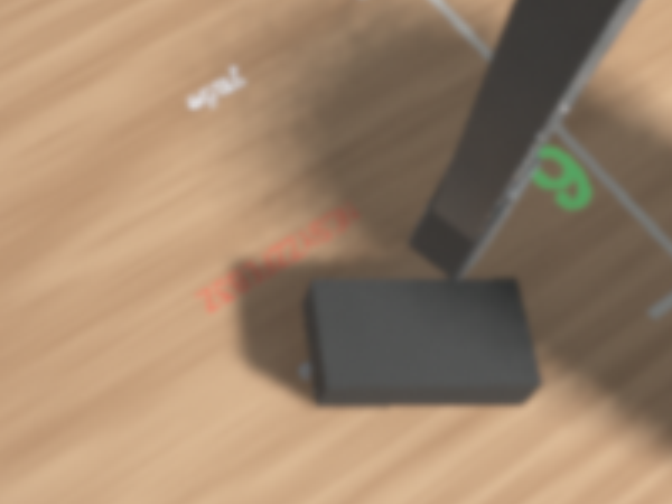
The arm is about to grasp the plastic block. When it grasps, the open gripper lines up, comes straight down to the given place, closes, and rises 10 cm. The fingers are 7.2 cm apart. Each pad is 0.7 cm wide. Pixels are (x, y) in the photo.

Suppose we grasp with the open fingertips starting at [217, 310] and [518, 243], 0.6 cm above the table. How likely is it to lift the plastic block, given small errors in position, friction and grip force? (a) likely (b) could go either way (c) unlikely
c
